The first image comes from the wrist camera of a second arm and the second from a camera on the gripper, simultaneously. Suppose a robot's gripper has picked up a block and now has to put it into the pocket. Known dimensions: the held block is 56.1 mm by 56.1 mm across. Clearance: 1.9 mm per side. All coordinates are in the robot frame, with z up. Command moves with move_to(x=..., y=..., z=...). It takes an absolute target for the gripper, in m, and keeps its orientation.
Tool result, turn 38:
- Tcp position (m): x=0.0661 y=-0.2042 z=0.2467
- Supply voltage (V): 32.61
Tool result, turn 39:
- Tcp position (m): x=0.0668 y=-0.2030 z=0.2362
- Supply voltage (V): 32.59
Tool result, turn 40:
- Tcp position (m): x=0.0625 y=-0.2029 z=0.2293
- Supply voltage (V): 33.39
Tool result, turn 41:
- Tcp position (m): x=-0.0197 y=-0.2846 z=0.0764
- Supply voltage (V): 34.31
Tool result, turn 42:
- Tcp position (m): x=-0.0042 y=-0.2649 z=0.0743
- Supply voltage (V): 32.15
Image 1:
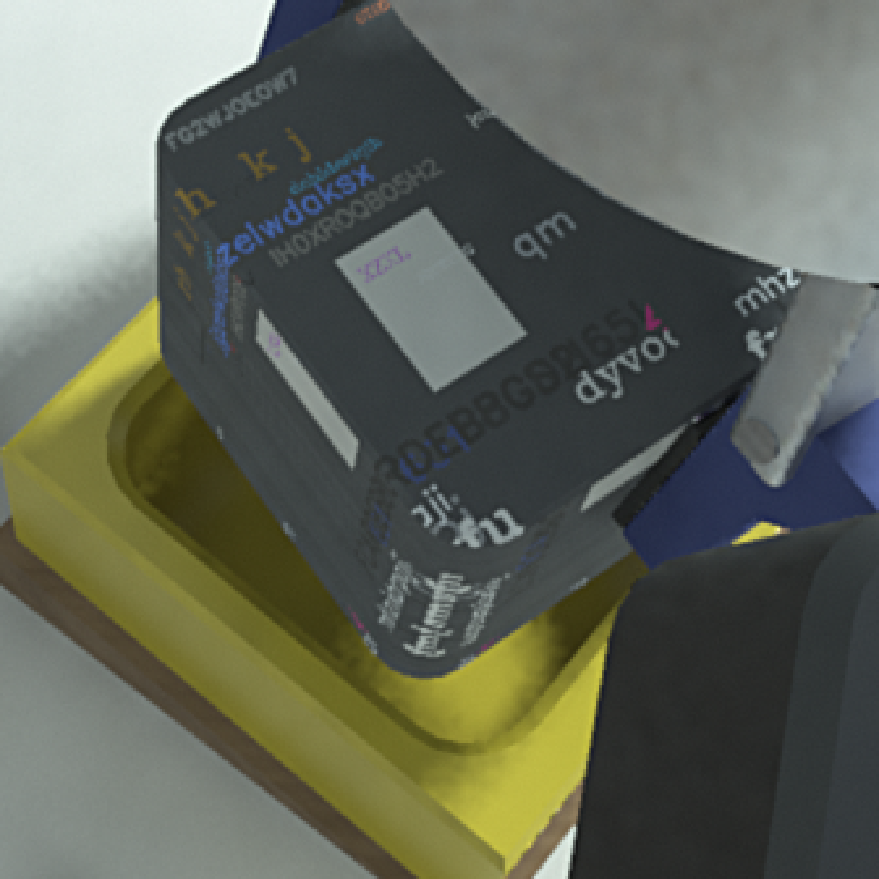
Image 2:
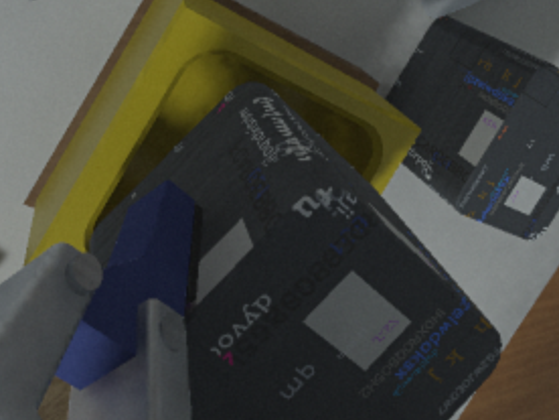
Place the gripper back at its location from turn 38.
move_to(x=0.0661, y=-0.2042, z=0.2467)
